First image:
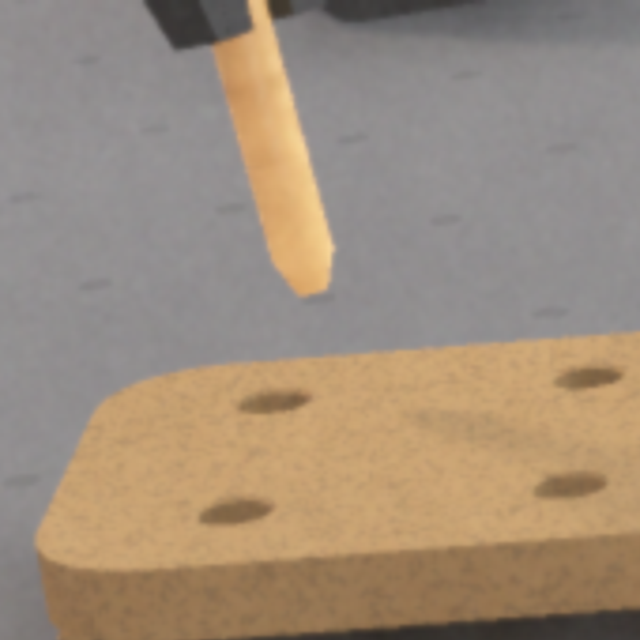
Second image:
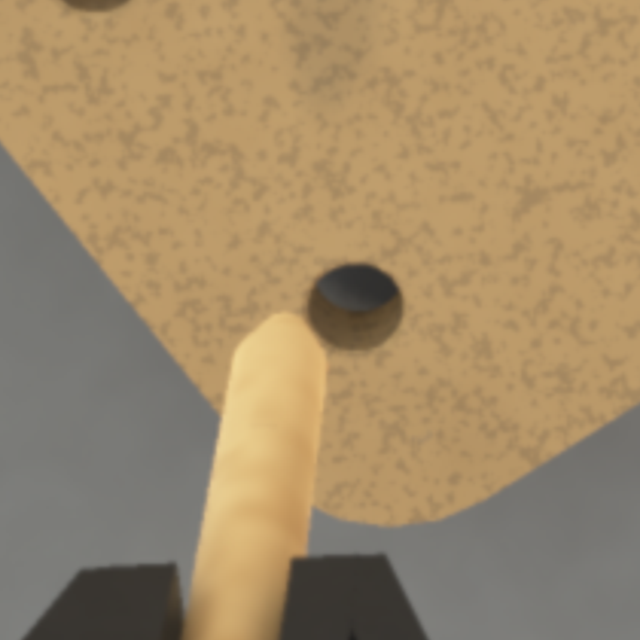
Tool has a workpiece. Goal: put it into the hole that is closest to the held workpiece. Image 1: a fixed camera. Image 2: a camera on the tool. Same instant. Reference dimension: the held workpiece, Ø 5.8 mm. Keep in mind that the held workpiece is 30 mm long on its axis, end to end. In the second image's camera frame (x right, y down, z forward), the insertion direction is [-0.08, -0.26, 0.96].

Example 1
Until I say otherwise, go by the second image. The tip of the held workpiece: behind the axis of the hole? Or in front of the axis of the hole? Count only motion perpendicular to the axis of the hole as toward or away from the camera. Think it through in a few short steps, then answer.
The second image: tip at (285, 331), hole at (355, 309)
The first image: tip at (312, 291), hole at (274, 400)
Let g be the gap along the axis, d the offset away from the second image's camera, and s the offset to the right in the second image
s ≈ -4.4 mm
In the second image it looks 1.7 mm out along the axis: 0.43 g + 0.9 d + 0.03 s = 1.7
In the first image it looks 9.6 mm out along the axis: 0.95 g + 0.24 d - 0.19 s = 9.6
Solving: g = 9.9 mm, d = -2.7 mm
=> in front
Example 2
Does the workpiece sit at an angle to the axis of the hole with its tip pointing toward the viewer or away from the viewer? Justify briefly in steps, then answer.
If it were straight, the workpiece would be seen about 26° from end-on
It's seen about 37° from end-on
Its tail end leans 37 - 26 = 11° away from the viewer, so its tip points toward the viewer
=> toward
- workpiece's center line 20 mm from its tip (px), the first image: (254, 80)
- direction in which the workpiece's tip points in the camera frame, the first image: [0.23, 0.91, 0.34]
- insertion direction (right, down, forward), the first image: [0.08, 0.88, 0.46]
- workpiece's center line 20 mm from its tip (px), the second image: (251, 556)
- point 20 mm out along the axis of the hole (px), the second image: (341, 455)
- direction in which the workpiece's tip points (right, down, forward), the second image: [-0.06, -0.44, 0.89]
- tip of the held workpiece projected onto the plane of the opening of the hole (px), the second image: (296, 267)
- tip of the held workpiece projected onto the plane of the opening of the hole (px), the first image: (327, 391)
